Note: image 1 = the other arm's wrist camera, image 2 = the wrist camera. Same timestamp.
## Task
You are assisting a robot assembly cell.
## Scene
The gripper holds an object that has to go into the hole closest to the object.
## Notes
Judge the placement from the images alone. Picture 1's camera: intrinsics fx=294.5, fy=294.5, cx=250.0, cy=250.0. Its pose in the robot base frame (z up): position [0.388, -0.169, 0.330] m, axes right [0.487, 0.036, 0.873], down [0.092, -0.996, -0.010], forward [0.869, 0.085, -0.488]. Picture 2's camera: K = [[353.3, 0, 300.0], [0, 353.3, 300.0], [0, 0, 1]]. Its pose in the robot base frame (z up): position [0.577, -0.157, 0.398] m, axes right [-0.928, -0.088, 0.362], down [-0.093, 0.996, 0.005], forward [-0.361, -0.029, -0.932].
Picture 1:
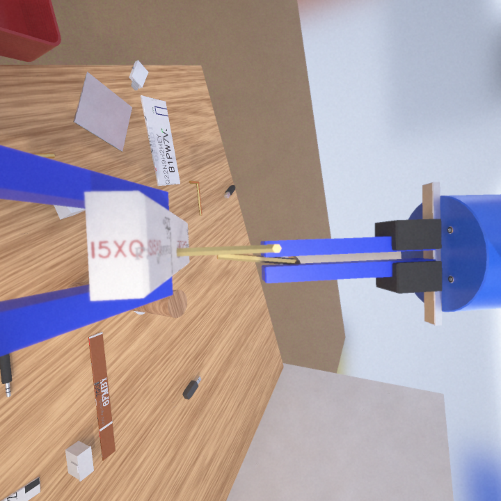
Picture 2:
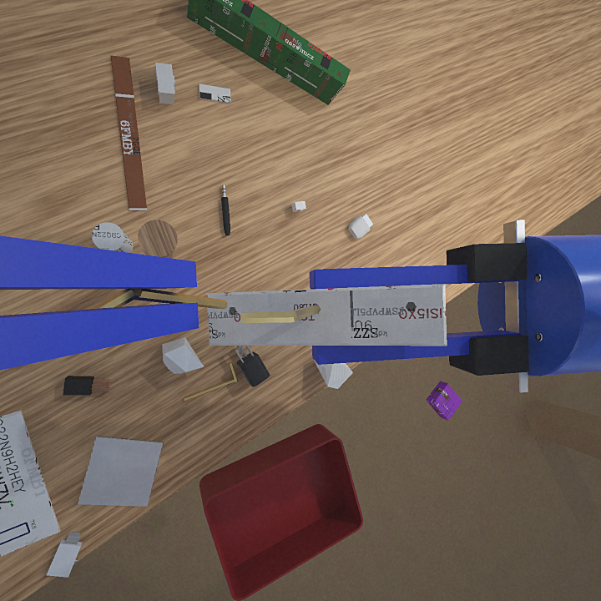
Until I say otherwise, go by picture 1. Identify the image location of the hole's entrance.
(186, 249)
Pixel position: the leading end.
(217, 255)
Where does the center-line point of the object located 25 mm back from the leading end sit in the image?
(253, 258)
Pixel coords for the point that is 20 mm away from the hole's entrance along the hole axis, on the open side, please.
(216, 248)
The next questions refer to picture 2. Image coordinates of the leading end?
(224, 304)
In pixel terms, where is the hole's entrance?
(232, 311)
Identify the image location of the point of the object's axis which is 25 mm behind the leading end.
(191, 300)
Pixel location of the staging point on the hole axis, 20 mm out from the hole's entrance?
(215, 313)
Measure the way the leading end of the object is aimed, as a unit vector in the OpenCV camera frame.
[0.39, 0.09, 0.92]
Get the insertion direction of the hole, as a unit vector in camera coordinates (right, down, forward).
[0.25, -0.04, 0.97]
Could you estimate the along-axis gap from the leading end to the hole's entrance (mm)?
20
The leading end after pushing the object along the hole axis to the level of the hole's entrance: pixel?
(240, 303)
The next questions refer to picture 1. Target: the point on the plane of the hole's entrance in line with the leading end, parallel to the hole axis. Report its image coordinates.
(186, 256)
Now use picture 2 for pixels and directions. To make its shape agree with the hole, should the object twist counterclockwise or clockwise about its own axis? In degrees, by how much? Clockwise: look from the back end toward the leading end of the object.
Can't tell exactly from this view: somewhere between 48° clockwise and 17° clockwise. I'd look again from closer, or from another side.
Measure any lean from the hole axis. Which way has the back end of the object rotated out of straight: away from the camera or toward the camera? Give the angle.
Away from the camera, 8°
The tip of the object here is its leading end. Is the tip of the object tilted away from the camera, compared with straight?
No
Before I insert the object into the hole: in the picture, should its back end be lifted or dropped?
Dropped
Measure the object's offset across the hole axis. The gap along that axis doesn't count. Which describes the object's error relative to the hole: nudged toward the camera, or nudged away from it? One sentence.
It's nudged toward the camera.
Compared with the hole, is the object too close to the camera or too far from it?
Too close
